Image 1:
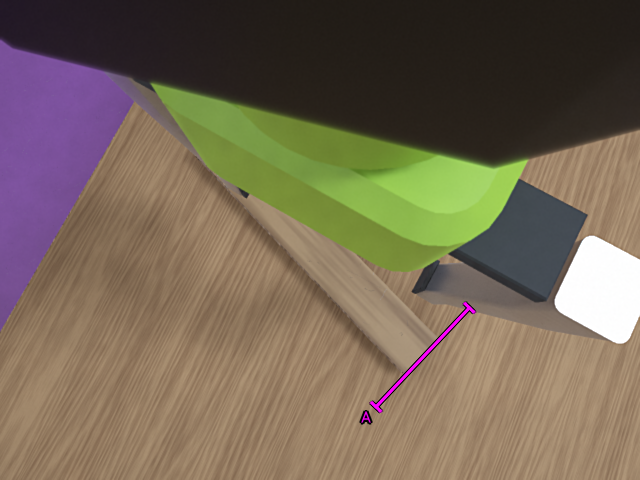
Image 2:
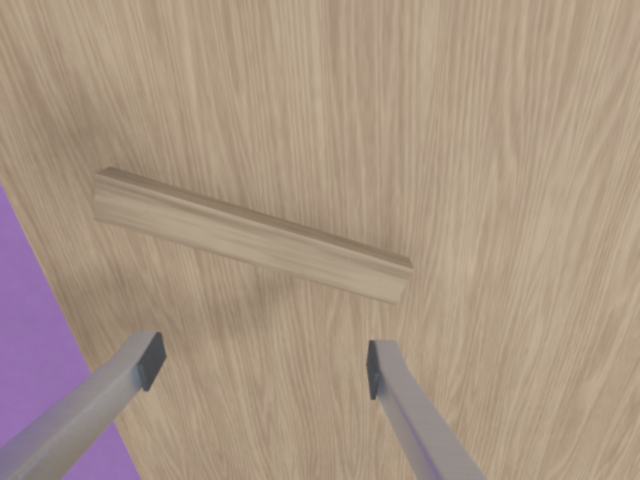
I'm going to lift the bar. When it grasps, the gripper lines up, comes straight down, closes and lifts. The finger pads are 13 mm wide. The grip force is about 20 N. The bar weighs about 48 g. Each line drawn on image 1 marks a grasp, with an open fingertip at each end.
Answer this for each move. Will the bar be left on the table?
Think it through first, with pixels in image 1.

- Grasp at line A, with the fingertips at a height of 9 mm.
Open fingertips: [376, 406] and [469, 307]
Way in: clear.
The fingers overlap it by 6 mm from their tips.
Width at the pads: 28 mm
Once gripped, the pads press on it head-on.
Weight: about 48 g
Center of mass: [310, 243], 94 mm horizontally from the middle of where it's gripped
The pads can hold that.
Answer: No.
